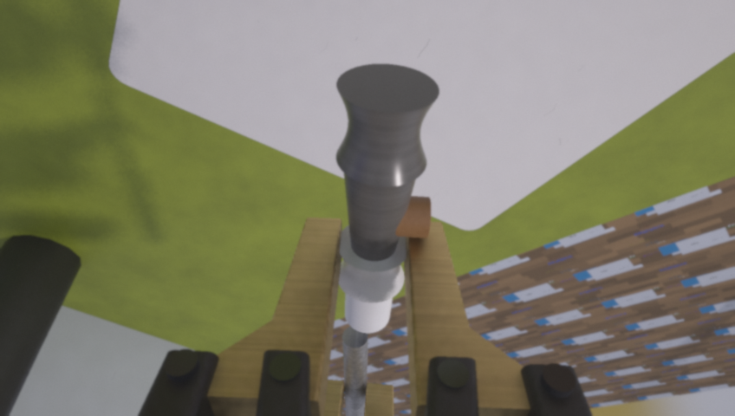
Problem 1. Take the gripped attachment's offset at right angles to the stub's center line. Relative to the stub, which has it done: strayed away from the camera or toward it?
away
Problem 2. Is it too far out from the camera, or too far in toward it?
Too far out from the camera, 2.4 mm.
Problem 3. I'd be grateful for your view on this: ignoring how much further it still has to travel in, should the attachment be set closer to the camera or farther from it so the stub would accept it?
closer
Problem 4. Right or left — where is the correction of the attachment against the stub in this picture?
Left
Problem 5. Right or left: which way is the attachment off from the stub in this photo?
It's off to the right.
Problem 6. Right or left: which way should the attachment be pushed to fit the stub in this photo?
It should be pushed to the left.
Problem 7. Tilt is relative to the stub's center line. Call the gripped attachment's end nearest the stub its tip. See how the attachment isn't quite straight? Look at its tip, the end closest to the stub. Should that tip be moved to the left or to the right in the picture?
Right
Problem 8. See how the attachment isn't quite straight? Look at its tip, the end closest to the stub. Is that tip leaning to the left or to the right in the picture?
Left
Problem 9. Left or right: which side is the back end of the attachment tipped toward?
Right
